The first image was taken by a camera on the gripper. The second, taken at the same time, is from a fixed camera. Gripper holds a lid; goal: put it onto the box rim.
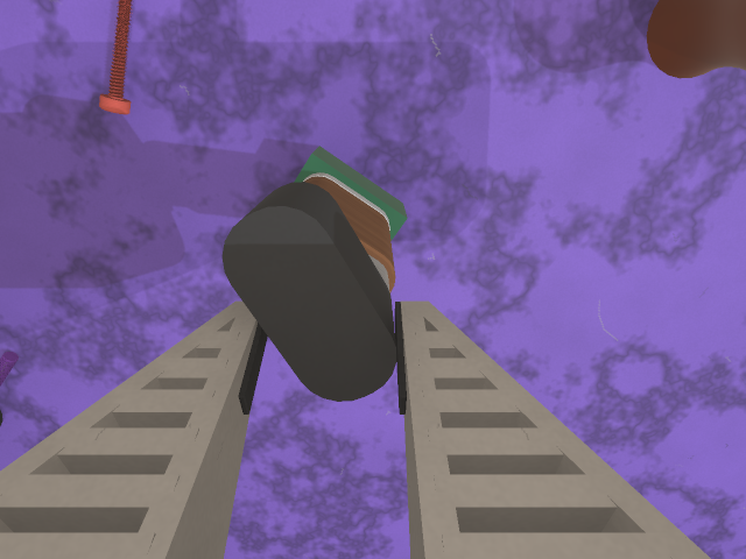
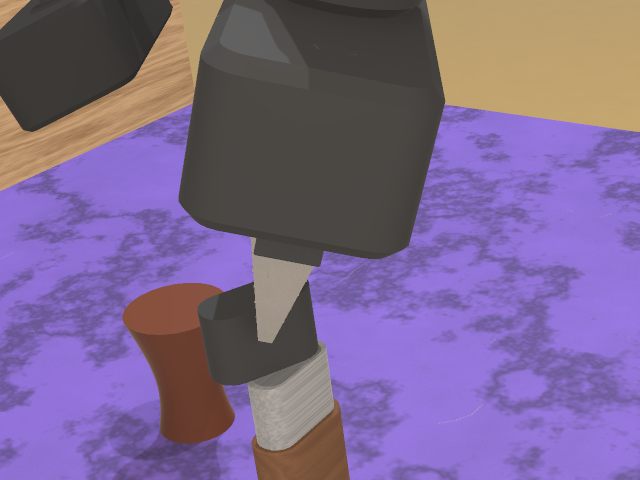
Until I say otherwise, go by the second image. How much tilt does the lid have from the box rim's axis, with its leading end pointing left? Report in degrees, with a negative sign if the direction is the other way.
-1
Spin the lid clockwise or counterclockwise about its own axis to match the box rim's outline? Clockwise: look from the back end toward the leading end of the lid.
counterclockwise
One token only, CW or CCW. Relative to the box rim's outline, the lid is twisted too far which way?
CW
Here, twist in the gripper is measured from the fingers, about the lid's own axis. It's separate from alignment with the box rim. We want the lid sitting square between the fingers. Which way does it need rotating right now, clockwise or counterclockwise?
It needs rotating clockwise, by 30°.
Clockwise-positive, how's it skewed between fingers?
-30°
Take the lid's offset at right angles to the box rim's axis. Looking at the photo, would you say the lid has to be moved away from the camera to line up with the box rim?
No
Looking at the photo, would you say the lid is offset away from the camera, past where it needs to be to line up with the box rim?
Yes
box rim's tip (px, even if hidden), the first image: (323, 294)
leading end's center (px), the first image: (325, 265)
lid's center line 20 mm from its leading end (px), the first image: (314, 307)
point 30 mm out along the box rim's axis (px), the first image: (302, 377)
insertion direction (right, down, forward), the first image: [0.00, -0.36, 0.93]
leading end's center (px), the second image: (264, 360)
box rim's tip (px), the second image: (287, 363)
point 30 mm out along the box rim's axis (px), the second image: (272, 271)
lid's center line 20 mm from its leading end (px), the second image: (254, 300)
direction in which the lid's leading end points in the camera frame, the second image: [0.13, 0.90, 0.42]
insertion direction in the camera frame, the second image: [0.12, 0.90, 0.42]
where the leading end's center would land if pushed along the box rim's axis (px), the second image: (265, 363)
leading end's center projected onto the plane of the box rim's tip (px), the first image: (326, 263)
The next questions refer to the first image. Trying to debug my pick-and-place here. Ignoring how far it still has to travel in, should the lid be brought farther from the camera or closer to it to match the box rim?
Farther
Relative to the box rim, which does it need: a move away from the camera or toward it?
away
